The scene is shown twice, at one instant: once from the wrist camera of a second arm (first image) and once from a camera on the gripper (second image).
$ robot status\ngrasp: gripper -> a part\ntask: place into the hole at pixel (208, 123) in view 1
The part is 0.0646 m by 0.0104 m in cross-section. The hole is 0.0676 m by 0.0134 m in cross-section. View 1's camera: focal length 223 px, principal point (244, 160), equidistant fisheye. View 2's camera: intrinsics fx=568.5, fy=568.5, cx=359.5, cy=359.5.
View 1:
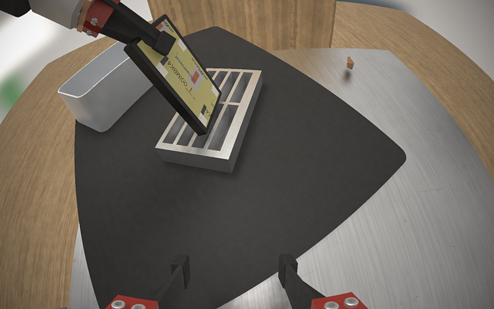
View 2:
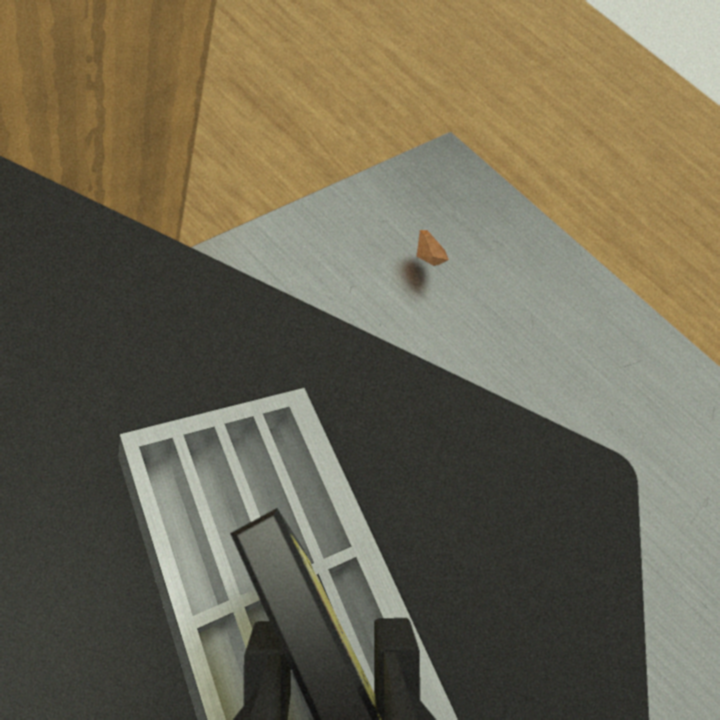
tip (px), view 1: (211, 113)
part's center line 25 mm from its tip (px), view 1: (199, 97)
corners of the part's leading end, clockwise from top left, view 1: (216, 96), (221, 94), (206, 134), (200, 135)
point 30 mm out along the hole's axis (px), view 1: (202, 102)
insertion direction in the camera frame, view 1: [0.09, 0.59, 0.80]
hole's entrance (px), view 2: (339, 670)
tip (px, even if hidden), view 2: (330, 636)
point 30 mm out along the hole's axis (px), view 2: (369, 659)
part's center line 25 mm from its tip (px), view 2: (330, 642)
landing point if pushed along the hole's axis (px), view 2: (327, 638)
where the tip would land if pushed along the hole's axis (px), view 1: (212, 116)
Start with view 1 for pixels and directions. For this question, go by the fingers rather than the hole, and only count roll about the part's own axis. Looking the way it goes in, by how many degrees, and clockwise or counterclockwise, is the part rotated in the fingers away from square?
It's rotated 28° counterclockwise away from square.
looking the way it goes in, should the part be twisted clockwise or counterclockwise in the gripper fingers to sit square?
clockwise
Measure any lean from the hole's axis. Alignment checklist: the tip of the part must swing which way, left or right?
left
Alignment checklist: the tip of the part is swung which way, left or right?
right
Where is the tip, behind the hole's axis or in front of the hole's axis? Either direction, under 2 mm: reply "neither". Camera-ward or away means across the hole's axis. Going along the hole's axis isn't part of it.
behind
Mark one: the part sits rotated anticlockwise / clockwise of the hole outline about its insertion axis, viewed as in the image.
anticlockwise
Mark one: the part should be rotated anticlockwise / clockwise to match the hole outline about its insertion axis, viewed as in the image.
clockwise
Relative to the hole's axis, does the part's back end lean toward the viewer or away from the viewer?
away
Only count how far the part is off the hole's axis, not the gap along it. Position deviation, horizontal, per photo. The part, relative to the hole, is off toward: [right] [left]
Right
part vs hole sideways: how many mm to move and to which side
5.9 mm, left
